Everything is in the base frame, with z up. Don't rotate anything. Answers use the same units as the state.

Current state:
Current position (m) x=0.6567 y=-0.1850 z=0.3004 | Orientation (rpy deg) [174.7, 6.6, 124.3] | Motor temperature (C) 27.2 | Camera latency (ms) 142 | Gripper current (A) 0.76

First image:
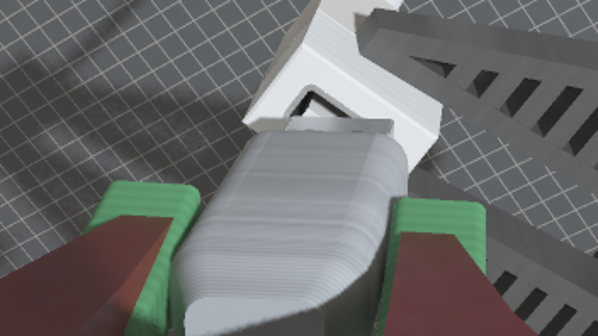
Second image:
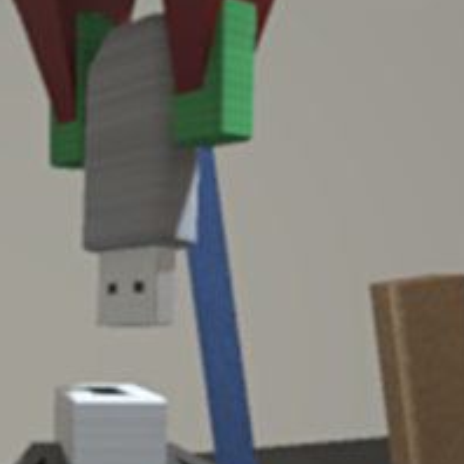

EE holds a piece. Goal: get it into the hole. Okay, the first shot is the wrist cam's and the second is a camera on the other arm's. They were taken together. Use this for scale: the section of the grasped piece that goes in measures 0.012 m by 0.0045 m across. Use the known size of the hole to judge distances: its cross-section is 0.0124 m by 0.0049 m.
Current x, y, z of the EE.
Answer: x=0.6567 y=-0.1850 z=0.3004

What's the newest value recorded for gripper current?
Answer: 0.76 A
